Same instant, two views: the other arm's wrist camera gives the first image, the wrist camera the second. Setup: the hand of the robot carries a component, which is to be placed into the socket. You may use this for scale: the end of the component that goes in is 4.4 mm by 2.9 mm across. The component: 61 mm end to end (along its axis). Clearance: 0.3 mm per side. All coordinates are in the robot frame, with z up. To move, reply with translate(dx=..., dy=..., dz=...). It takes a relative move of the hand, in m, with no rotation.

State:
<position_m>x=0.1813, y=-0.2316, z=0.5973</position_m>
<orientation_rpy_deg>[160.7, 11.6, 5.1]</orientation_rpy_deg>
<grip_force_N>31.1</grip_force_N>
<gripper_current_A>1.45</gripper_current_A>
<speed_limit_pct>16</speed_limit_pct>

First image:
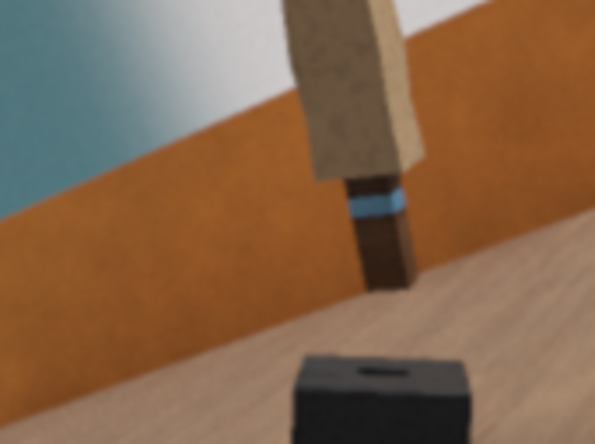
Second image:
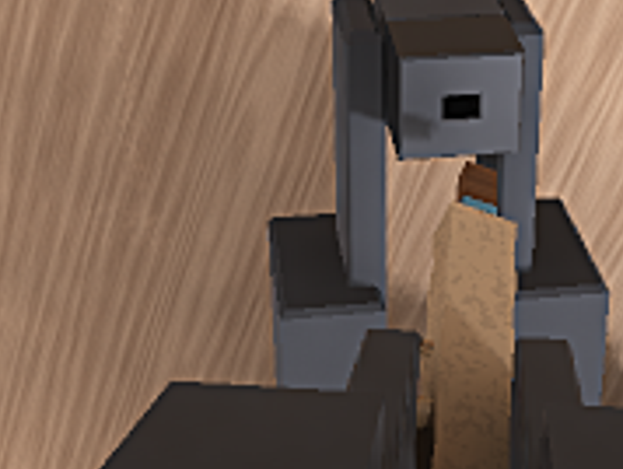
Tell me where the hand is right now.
x=0.1813, y=-0.2316, z=0.5973
